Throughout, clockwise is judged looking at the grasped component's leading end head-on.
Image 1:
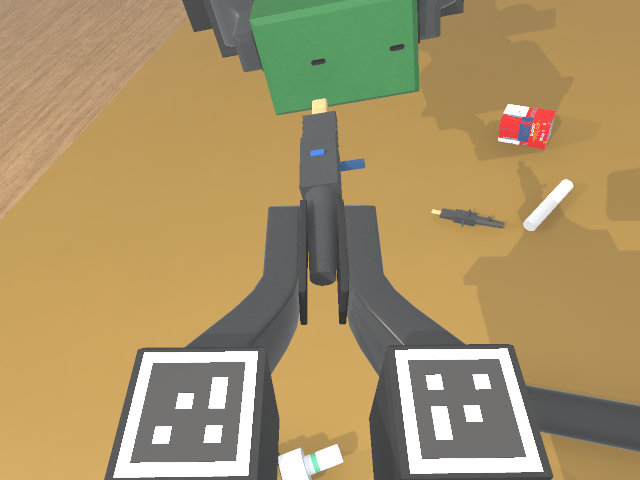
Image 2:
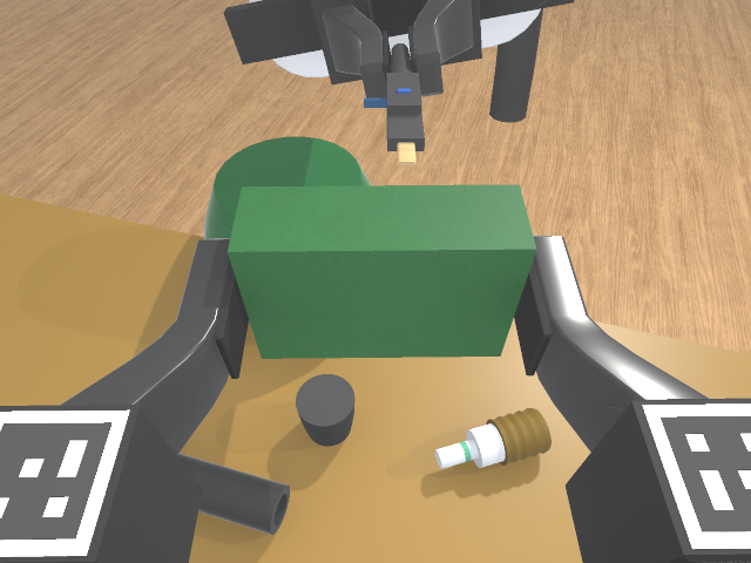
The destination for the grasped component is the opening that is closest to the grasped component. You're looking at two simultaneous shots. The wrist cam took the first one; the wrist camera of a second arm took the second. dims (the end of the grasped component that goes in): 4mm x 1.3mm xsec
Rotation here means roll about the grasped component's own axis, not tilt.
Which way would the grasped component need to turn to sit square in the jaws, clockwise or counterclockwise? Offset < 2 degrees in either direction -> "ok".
counterclockwise
